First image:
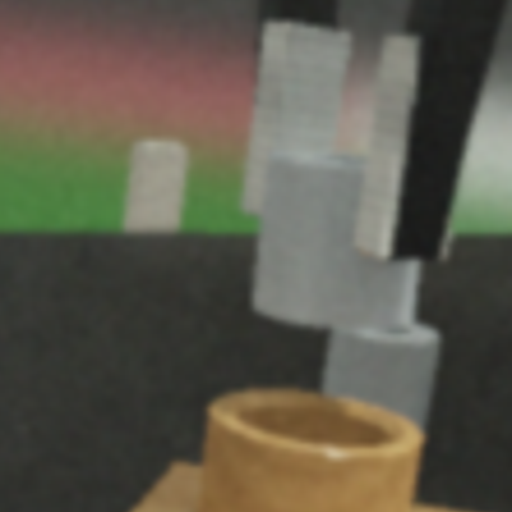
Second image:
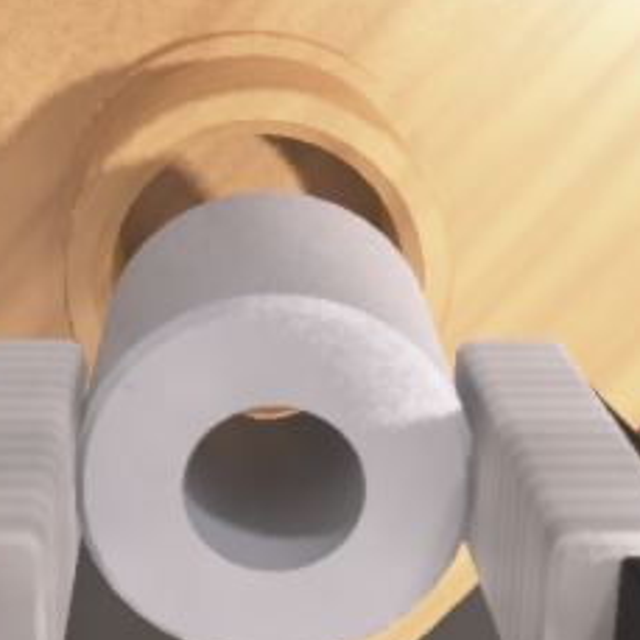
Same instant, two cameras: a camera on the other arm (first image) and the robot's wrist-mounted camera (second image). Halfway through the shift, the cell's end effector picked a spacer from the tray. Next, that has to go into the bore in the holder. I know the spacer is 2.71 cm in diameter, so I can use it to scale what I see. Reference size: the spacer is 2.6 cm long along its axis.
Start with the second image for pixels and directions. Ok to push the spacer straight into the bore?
Yes. It's lined up and straight, so slide it straight in.
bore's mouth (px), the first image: (316, 419)
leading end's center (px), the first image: (332, 312)
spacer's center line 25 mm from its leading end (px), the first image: (348, 165)
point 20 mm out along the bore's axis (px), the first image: (333, 308)
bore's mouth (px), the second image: (258, 283)
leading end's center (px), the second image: (266, 349)
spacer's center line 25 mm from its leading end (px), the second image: (273, 483)
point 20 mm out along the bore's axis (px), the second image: (267, 353)
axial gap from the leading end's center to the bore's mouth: 19 mm
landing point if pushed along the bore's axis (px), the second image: (258, 283)
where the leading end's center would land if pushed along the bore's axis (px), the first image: (317, 419)
